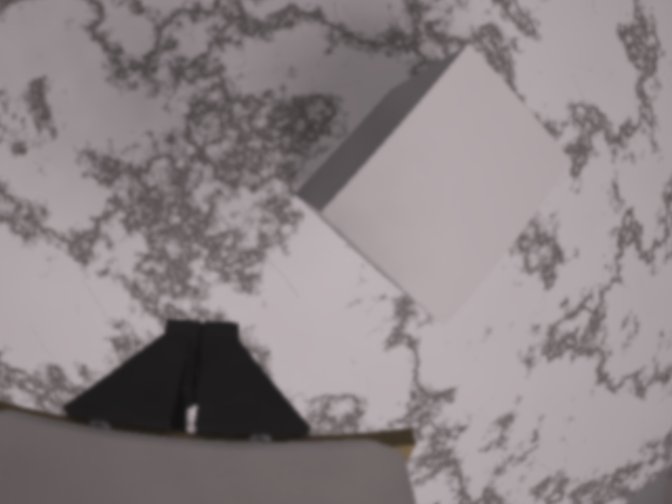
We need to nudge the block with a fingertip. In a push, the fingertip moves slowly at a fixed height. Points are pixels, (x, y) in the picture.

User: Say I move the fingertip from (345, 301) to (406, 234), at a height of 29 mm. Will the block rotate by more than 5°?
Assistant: Yes.
